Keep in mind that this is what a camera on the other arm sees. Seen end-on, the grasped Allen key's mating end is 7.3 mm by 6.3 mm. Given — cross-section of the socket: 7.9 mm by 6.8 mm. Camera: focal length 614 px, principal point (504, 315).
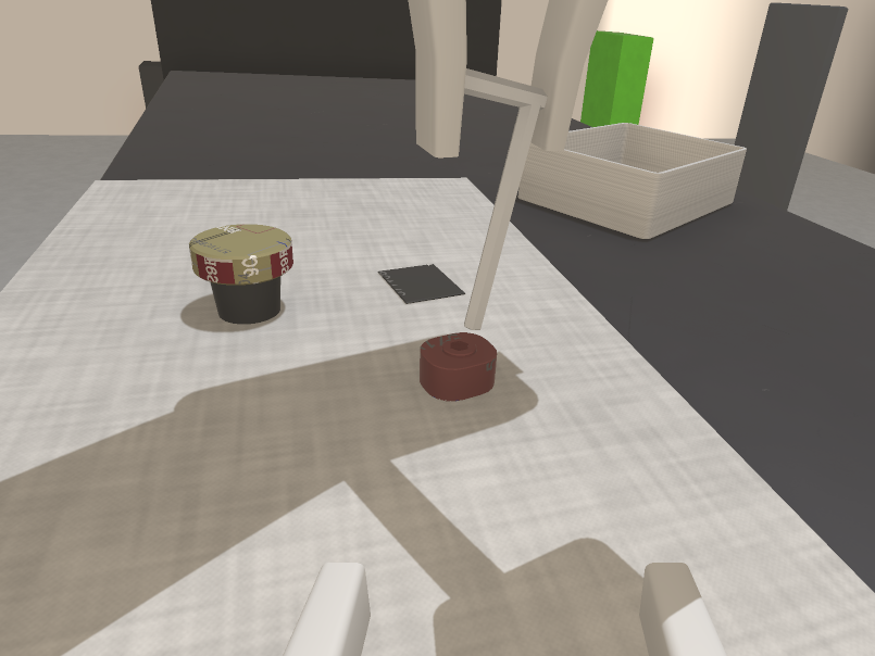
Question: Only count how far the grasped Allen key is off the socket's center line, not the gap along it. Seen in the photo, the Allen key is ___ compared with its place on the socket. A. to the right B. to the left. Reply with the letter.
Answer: A
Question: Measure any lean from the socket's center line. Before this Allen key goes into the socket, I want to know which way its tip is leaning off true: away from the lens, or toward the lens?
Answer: Toward the lens
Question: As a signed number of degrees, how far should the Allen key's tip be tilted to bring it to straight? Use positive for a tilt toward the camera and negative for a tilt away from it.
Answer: -5°
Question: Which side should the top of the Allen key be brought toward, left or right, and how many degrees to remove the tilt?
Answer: Left, 10°
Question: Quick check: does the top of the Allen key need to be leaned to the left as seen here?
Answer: Yes.
